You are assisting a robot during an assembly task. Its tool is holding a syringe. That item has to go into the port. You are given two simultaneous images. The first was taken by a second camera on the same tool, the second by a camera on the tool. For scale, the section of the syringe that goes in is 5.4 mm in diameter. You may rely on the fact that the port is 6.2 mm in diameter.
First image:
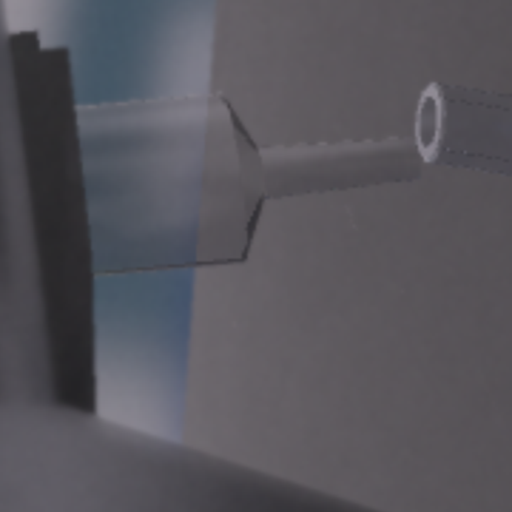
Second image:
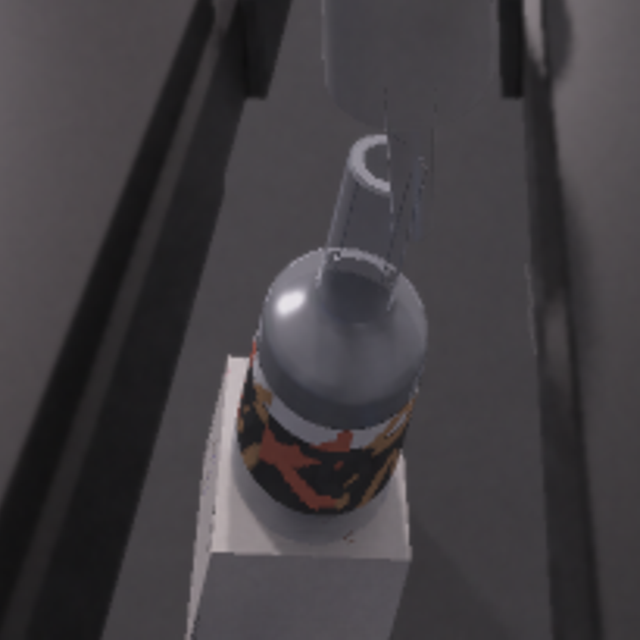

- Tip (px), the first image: [414, 158]
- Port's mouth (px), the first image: [428, 121]
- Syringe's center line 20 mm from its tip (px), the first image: [226, 176]
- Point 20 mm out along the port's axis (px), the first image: [264, 95]
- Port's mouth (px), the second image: [388, 162]
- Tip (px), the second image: [412, 224]
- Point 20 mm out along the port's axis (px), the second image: [426, 12]
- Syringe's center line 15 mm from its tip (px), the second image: [410, 101]
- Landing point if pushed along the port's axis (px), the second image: [398, 276]
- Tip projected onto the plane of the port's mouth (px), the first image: [474, 167]
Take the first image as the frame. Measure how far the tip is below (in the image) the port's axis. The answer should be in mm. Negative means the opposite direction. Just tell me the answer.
4
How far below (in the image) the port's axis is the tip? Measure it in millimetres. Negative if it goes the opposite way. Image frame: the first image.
4
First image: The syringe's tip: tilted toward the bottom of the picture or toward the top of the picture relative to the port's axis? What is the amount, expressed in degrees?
14 deg up
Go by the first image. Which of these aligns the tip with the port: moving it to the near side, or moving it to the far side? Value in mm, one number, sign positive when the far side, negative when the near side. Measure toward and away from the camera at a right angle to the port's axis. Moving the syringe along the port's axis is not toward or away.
15
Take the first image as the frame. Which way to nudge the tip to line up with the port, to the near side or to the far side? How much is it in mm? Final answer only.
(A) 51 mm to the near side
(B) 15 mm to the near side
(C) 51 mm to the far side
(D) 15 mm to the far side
D
